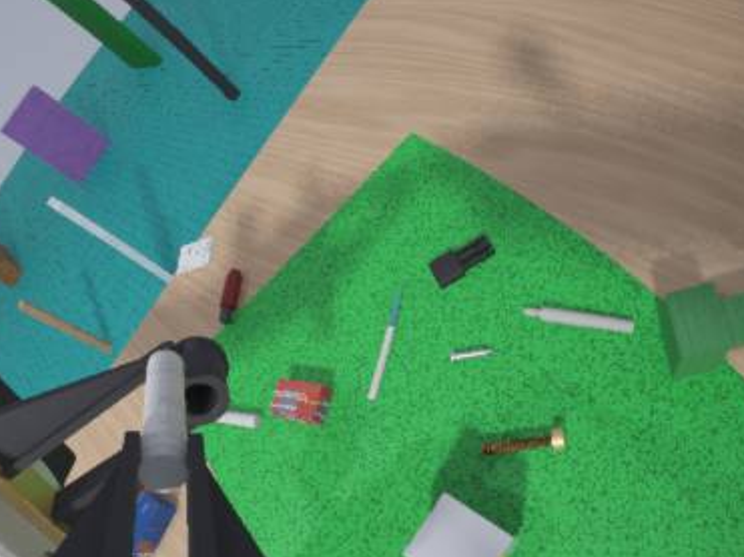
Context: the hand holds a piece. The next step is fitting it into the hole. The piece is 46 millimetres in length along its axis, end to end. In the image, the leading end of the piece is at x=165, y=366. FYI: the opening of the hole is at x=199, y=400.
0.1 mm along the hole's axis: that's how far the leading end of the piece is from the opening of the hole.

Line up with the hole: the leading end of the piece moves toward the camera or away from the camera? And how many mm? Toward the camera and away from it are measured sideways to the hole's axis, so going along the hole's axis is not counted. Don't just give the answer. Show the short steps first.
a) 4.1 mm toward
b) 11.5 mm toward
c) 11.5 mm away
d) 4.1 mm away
Tip at x=165, y=366, hole at x=199, y=400
Gap along the axis ≈ 0.1 mm
Pushed straight in, it lands at x=165, y=365
Its miss has a component of 36.0 px toward the camera
Scale that way ≈ 3.12 px/mm
Offset = 36.0 / 3.12 = 11.5 mm
=> c

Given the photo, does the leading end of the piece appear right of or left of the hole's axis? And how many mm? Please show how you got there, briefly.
Tip at x=165, y=366, hole at x=199, y=400
Gap along the axis ≈ 0.1 mm
Pushed straight in, it lands at x=165, y=365
Its miss has a component of 32.9 px left
Scale that way ≈ 3.59 px/mm
Offset = 32.9 / 3.59 = 9.2 mm
=> 9.2 mm left
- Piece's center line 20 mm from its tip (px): x=164, y=404
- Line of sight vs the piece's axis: 27°
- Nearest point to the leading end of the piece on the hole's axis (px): x=199, y=400
